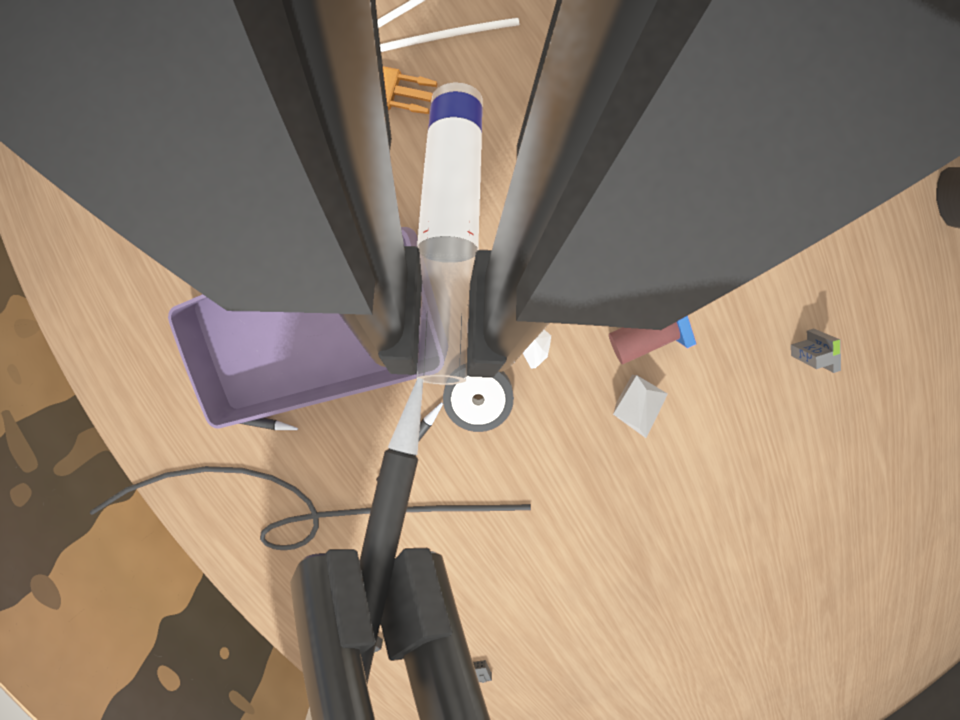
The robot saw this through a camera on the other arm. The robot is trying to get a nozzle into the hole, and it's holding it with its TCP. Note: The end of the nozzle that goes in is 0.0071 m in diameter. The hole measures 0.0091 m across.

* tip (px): (420, 378)
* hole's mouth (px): (441, 380)
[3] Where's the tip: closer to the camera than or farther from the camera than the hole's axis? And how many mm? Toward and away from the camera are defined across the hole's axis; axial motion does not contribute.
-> 6.3 mm closer
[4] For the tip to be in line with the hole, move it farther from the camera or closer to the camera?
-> farther
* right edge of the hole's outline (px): (459, 380)
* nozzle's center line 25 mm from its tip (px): (395, 482)
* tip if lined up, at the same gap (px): (441, 384)
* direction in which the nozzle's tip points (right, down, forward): [0.23, -0.96, 0.16]
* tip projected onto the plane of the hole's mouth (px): (420, 374)
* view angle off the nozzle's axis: 84°
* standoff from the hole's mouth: 1.1 mm
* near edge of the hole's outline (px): (442, 376)
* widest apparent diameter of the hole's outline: 36 px
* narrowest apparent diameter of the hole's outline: 7 px
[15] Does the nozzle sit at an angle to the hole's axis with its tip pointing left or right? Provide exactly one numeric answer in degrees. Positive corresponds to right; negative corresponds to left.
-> 12
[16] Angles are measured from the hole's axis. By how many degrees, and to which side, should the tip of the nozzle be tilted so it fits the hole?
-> 12° to the left
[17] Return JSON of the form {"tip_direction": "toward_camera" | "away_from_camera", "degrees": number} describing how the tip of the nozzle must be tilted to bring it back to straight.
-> {"tip_direction": "away_from_camera", "degrees": 4}
